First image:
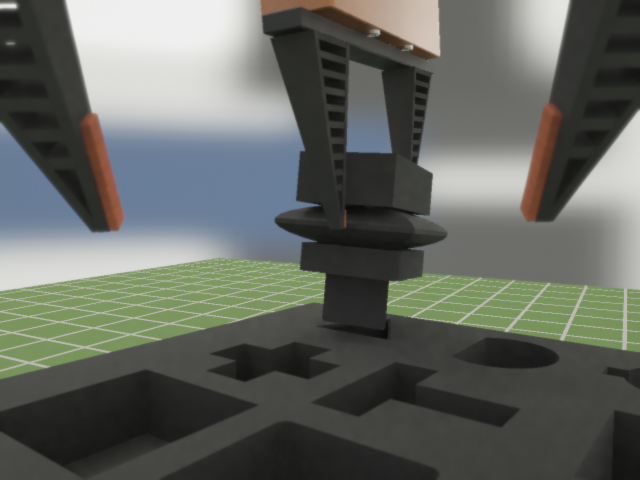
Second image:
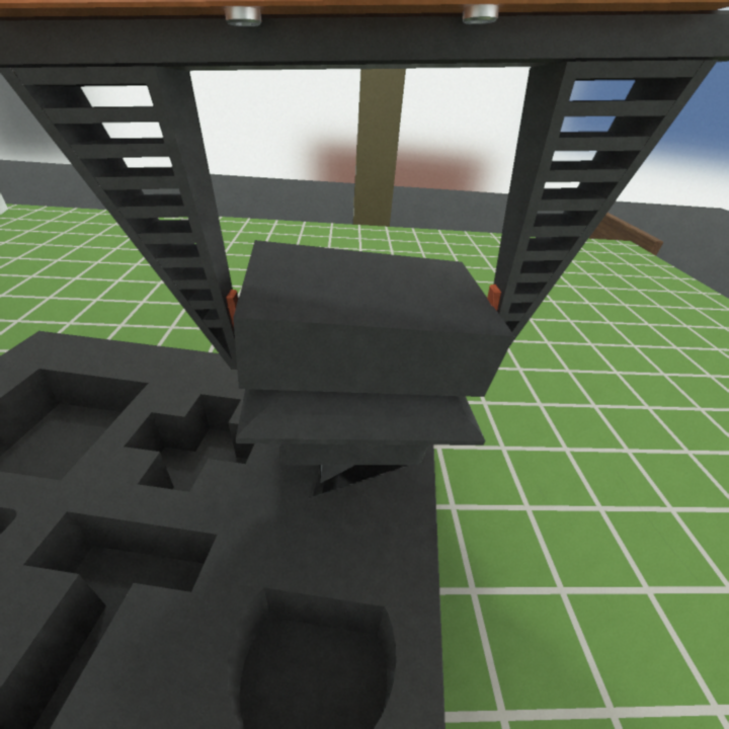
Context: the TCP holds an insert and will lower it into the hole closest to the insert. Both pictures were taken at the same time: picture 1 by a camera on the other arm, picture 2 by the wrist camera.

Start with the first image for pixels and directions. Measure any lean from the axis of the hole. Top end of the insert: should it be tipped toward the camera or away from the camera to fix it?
toward
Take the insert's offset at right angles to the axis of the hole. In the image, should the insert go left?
No
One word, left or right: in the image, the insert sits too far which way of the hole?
left
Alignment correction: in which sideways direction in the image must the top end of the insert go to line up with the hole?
Left
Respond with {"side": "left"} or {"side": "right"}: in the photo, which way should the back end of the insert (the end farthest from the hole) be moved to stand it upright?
{"side": "left"}
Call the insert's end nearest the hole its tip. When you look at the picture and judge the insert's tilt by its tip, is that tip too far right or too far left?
The tip is too far left.
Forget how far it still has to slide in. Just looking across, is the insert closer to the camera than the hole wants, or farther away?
closer
